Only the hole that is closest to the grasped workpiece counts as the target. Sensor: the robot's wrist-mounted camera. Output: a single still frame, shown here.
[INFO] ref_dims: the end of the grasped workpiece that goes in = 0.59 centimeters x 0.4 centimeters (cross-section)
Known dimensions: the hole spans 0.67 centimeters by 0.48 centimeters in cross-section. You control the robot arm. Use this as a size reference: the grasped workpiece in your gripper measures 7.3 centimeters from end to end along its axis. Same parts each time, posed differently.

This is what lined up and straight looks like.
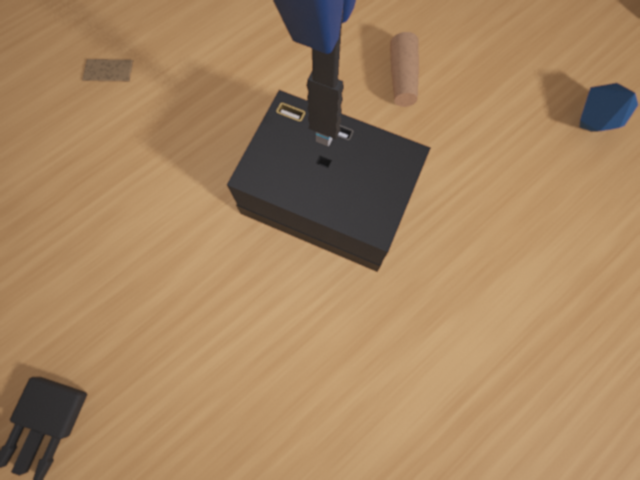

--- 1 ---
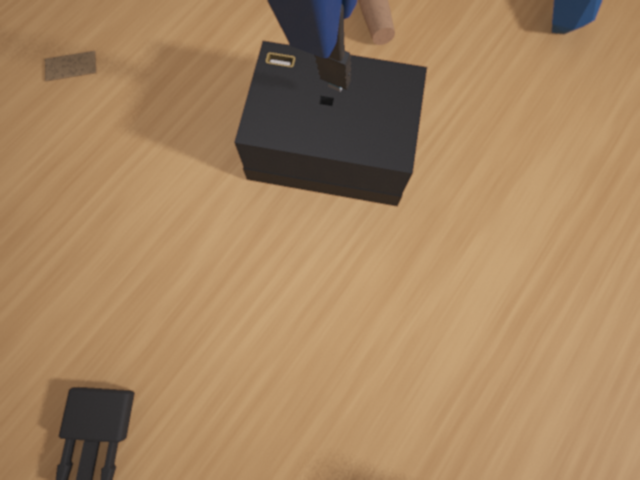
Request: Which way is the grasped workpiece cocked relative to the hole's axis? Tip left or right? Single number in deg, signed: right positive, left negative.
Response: 3.5
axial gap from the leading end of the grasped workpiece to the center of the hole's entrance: 1.24 cm

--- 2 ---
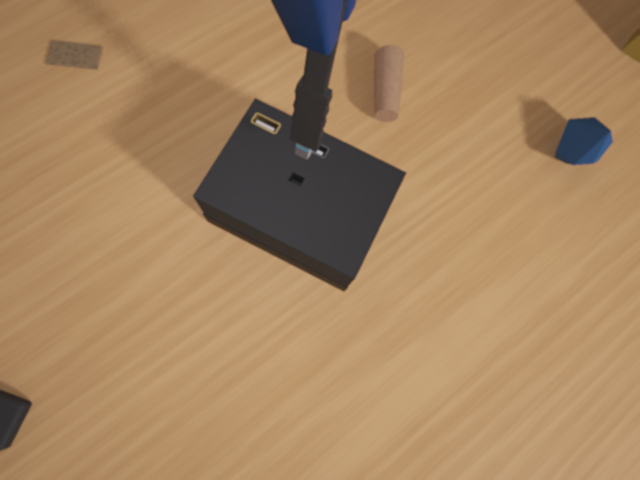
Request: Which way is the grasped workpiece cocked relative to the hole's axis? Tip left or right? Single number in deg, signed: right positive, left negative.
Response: -3.4
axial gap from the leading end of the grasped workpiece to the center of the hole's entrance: 1.70 cm

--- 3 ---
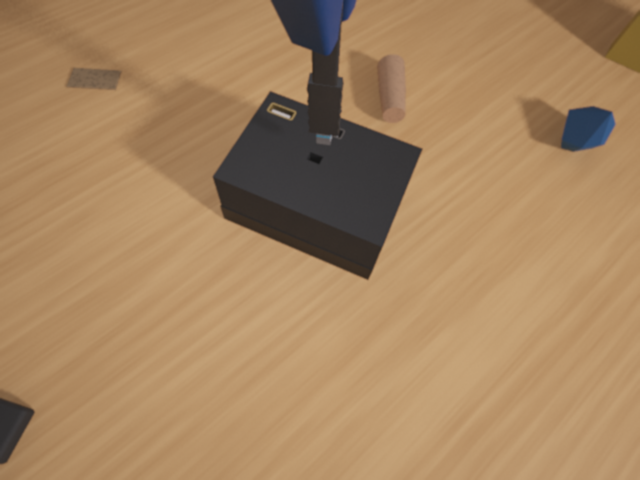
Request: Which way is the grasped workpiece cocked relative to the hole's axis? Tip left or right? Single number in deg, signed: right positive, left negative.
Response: 2.7
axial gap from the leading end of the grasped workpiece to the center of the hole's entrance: 1.45 cm

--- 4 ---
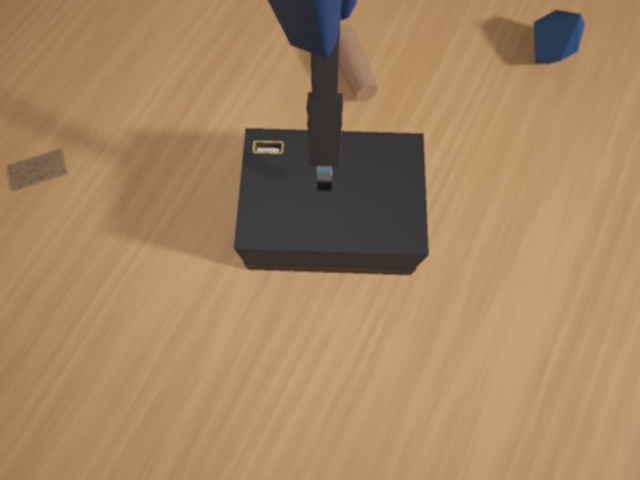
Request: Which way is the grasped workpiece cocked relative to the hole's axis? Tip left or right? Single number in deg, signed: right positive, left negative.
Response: 0.9
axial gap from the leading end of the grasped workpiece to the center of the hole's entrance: 1.02 cm

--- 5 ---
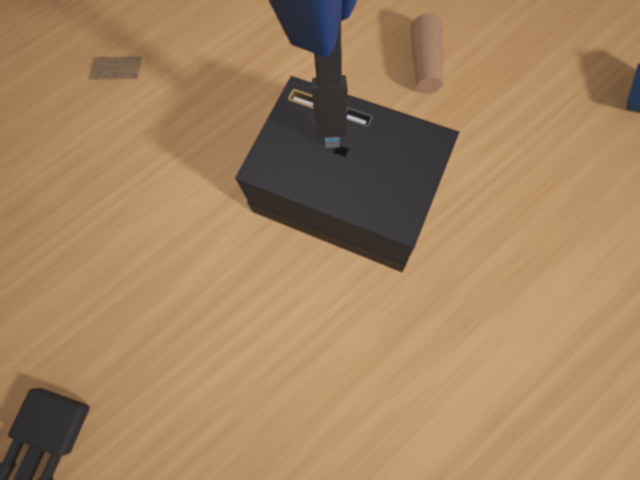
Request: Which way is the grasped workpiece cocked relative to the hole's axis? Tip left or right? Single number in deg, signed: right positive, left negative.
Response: 0.0
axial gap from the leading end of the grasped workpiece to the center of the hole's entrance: 0.24 cm

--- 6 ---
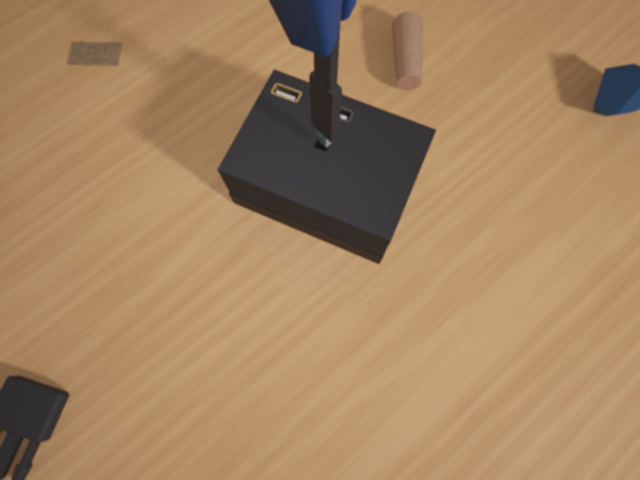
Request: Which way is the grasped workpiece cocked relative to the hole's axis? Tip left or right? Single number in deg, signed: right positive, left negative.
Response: 0.0
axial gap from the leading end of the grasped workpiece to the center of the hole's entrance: 0.55 cm
